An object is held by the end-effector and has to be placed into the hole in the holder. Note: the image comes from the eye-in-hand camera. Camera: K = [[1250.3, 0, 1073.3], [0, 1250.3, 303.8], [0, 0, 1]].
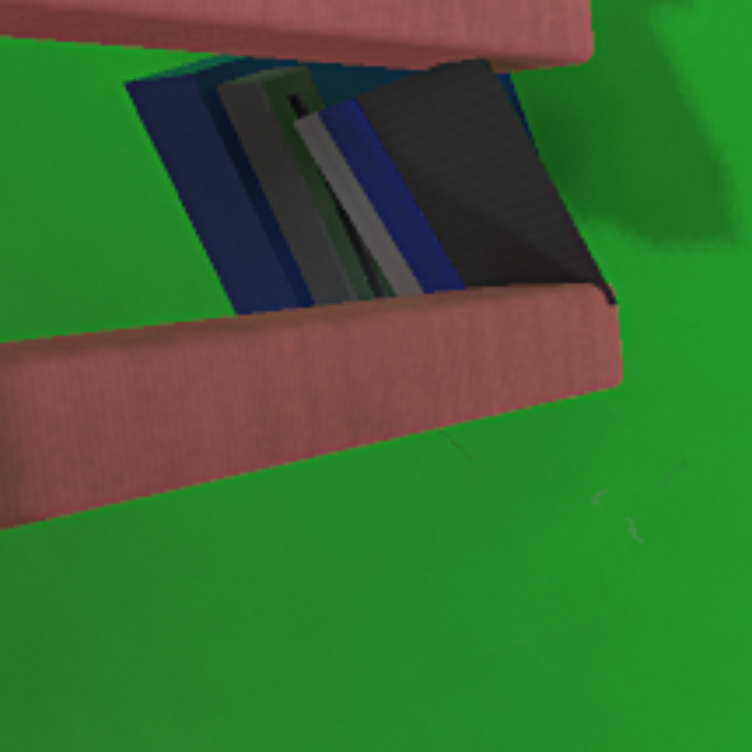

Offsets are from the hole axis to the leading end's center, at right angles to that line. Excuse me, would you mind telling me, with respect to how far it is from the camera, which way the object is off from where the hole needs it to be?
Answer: Too near the camera

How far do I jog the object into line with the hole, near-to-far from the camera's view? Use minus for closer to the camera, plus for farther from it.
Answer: +6.6 mm

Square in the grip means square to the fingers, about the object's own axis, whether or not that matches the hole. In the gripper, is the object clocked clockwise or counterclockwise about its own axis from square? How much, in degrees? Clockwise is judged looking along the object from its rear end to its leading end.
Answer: Counterclockwise, 21 deg

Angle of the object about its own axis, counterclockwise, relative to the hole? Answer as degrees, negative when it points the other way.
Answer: 1

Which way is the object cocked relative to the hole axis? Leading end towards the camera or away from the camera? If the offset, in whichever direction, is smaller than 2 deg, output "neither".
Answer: Away

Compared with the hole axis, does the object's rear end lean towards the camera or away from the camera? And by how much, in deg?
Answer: Towards, 4 deg

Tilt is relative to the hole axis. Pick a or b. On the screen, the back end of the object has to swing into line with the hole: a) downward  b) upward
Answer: a

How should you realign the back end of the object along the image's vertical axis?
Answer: Tilt it down
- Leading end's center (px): (365, 238)
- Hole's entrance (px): (345, 213)
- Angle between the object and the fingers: 87 deg
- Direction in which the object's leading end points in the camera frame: [-0.88, 0.18, 0.44]
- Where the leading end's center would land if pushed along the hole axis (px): (293, 243)
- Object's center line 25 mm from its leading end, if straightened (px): (549, 227)
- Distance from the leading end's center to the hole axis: 7.3 mm
